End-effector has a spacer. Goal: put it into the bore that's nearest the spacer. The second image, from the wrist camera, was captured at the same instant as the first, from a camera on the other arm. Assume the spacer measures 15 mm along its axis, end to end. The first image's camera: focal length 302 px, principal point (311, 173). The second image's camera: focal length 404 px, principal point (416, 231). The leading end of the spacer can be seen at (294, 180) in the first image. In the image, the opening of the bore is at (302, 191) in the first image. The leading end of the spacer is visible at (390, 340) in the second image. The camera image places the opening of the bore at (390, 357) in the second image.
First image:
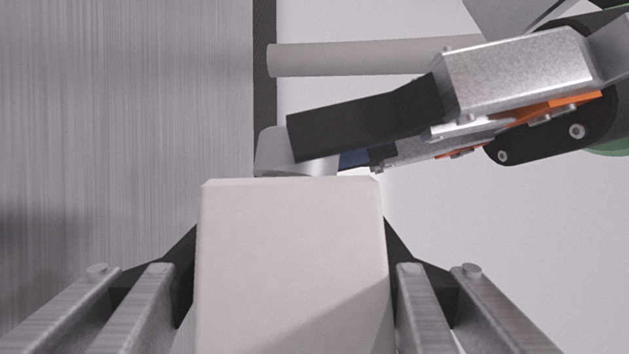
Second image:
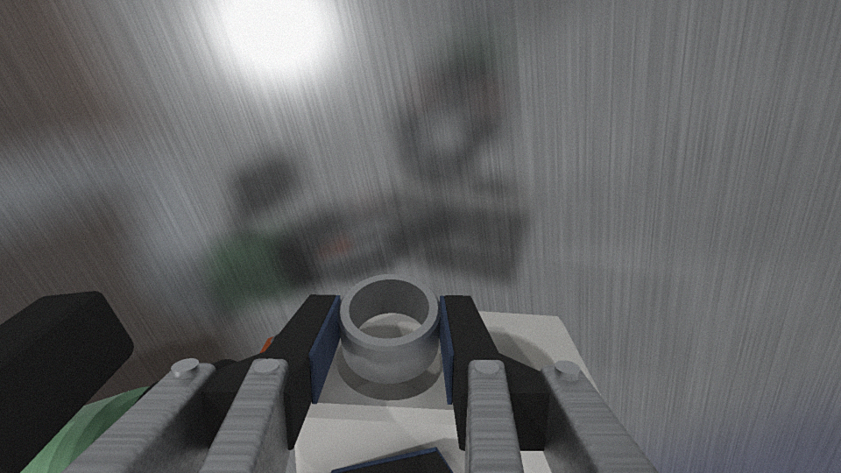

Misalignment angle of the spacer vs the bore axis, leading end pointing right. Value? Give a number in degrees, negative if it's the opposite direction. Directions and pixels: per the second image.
+4
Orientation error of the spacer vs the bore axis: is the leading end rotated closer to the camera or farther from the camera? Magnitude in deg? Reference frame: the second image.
10° farther
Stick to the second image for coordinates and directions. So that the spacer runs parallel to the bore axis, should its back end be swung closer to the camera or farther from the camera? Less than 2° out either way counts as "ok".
Farther
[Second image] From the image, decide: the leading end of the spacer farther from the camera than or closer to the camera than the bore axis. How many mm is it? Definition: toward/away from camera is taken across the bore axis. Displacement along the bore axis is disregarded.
3 mm farther
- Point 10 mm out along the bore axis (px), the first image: (301, 163)
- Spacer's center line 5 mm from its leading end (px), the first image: (296, 165)
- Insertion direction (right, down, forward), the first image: [0.05, 0.97, -0.25]
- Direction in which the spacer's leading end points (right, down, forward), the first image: [-0.14, 0.97, -0.18]
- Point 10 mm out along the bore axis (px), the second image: (392, 330)
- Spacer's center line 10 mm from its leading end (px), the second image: (389, 317)
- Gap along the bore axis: 4 mm
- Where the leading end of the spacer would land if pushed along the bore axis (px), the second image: (389, 351)
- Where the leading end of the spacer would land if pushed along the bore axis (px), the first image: (294, 191)
